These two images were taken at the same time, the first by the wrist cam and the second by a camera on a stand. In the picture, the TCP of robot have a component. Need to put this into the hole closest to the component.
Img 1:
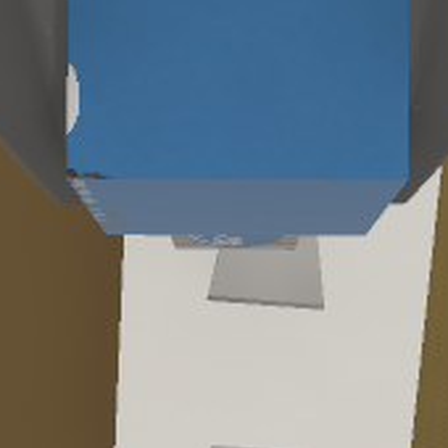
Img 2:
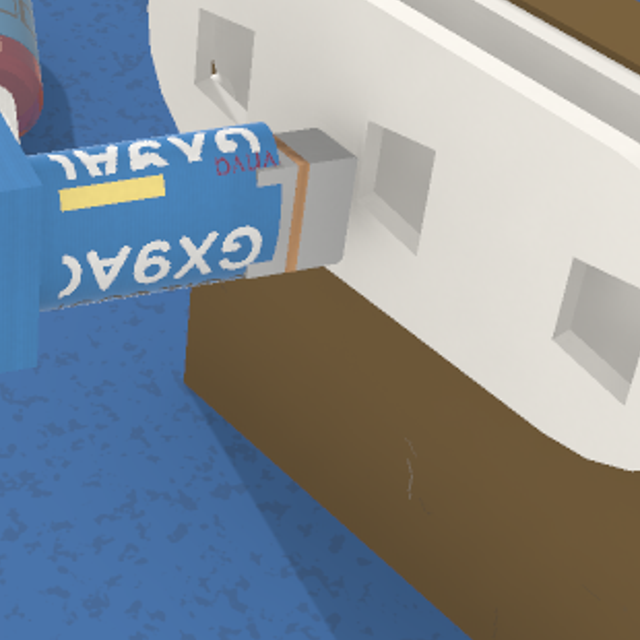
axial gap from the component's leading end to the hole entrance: 0.20 cm
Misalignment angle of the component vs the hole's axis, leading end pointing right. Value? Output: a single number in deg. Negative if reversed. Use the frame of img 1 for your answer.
-4
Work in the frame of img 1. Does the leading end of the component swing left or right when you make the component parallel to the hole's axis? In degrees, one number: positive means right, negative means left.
4
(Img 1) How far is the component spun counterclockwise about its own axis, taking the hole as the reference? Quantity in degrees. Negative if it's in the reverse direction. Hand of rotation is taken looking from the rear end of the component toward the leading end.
4
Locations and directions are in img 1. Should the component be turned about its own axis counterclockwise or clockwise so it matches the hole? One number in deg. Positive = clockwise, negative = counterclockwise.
4
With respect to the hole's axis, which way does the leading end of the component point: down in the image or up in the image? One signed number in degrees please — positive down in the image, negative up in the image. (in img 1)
18
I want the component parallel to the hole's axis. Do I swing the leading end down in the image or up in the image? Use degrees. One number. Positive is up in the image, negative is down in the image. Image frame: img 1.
18
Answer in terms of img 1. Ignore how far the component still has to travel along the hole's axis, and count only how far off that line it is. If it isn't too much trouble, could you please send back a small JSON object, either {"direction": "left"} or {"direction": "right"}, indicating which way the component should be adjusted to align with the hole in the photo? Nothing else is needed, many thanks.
{"direction": "right"}
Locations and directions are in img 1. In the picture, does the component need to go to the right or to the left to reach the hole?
It needs to go to the right.
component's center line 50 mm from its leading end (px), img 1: [236, 124]
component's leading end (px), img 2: [332, 188]
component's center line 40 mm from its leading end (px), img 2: [12, 238]
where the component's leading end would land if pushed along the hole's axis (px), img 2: [345, 182]
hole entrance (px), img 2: [393, 182]
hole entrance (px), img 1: [268, 266]
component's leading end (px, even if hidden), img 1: [235, 211]
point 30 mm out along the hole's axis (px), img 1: [254, 326]
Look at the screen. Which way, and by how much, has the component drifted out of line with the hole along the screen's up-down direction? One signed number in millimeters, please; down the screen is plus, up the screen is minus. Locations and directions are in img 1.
-7.5 mm
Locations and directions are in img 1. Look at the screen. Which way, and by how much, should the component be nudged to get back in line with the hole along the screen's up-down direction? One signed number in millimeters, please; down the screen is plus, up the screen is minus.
+7.5 mm
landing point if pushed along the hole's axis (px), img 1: [236, 208]
